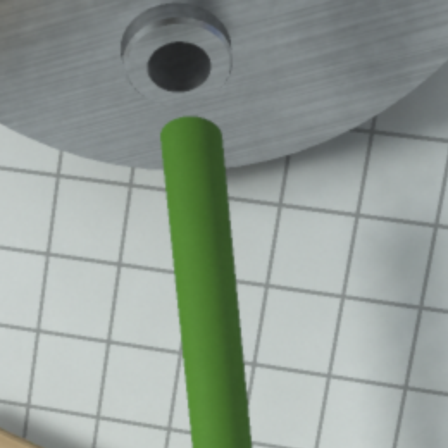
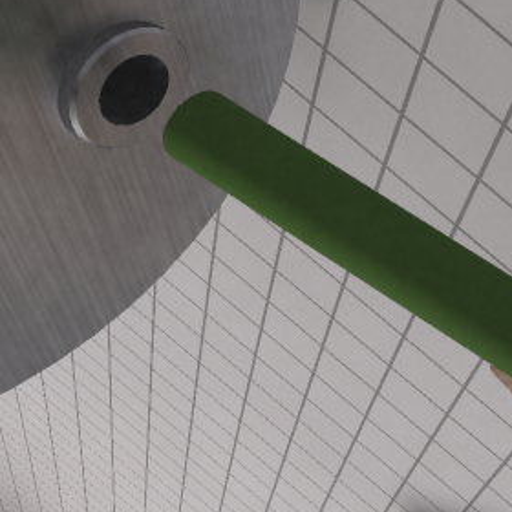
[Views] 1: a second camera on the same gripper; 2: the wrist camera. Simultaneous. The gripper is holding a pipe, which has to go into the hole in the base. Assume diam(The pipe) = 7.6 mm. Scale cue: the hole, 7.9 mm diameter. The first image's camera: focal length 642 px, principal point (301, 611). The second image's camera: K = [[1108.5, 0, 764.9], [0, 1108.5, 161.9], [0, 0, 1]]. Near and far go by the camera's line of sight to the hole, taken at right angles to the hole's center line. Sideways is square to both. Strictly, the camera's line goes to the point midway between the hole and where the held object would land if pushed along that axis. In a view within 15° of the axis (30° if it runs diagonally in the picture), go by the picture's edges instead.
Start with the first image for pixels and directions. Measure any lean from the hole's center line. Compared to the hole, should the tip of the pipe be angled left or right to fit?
Left.
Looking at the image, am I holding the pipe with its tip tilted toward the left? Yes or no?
No
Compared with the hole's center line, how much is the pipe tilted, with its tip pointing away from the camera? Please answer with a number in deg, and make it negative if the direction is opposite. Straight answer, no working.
-0.7
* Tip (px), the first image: (191, 137)
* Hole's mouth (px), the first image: (179, 68)
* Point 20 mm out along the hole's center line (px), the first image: (207, 235)
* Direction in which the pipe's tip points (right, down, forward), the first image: [-0.09, -0.99, -0.08]
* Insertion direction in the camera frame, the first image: [-0.16, -0.98, -0.07]
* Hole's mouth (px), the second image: (135, 90)
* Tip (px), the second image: (195, 124)
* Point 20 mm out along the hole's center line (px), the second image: (285, 177)
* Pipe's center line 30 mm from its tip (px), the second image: (437, 278)
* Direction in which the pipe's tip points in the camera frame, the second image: [-0.85, -0.49, 0.20]
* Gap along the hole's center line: 8.2 mm
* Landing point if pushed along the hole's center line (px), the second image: (135, 89)
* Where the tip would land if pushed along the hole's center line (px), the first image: (179, 68)
